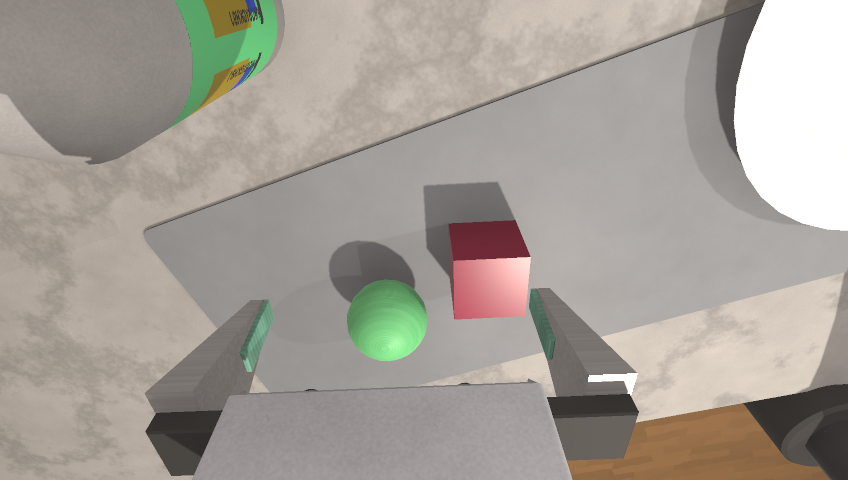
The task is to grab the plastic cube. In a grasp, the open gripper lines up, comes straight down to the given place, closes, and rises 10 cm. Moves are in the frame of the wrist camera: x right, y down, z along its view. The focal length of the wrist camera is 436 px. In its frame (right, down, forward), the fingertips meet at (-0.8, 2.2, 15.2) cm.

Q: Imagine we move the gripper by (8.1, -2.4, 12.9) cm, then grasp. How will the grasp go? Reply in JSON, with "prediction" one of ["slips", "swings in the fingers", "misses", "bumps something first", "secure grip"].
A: {"prediction": "bumps something first"}
